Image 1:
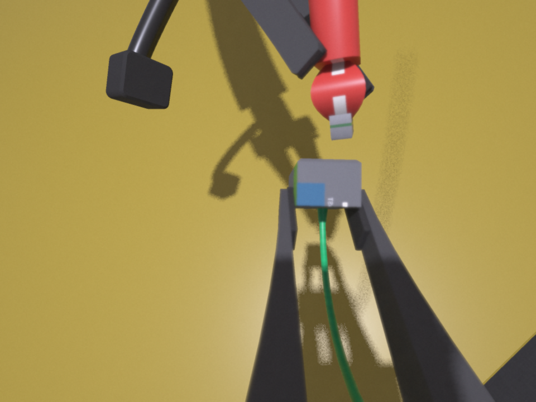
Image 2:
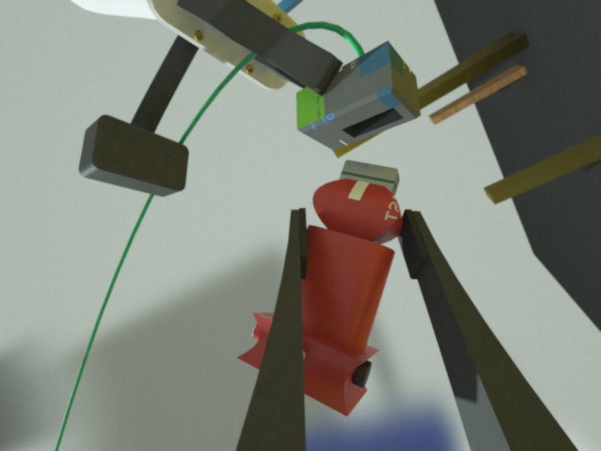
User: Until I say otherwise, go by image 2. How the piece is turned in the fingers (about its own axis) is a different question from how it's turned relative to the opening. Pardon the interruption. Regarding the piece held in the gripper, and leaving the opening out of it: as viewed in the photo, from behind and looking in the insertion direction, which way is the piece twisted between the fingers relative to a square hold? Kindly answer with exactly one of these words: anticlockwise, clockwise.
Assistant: anticlockwise
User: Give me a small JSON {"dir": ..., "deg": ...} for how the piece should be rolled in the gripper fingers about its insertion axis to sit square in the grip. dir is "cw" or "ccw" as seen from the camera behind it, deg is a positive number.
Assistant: {"dir": "cw", "deg": 25}
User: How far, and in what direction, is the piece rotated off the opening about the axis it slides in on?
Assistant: 19 degrees clockwise
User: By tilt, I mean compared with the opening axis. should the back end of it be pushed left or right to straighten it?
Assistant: right
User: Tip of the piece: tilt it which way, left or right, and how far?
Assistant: 21° to the left
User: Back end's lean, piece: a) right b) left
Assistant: b
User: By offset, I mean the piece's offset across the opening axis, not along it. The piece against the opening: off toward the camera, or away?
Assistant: away
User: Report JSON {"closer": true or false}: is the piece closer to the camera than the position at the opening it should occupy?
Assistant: {"closer": false}
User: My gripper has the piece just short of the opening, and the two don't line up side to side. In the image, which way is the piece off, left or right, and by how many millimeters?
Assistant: Left, 0.8 mm
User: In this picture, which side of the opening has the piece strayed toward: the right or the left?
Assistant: It has strayed toward the left.
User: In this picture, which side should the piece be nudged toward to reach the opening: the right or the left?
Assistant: It should be nudged toward the right.
